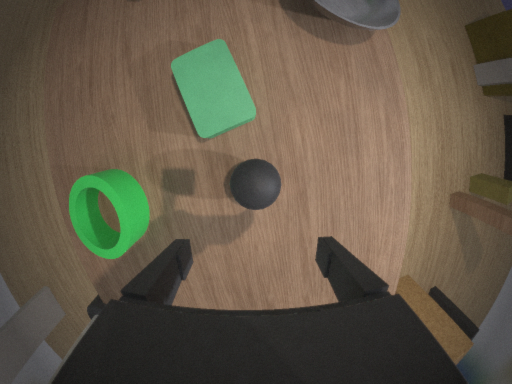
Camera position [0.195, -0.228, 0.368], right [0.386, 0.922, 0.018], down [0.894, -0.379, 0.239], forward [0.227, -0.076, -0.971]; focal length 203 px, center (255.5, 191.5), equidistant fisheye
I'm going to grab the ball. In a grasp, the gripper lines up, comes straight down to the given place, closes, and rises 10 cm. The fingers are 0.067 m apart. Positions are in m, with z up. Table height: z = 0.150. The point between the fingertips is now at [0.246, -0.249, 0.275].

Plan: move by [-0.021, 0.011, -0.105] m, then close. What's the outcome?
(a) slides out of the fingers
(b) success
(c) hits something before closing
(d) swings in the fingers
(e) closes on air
b
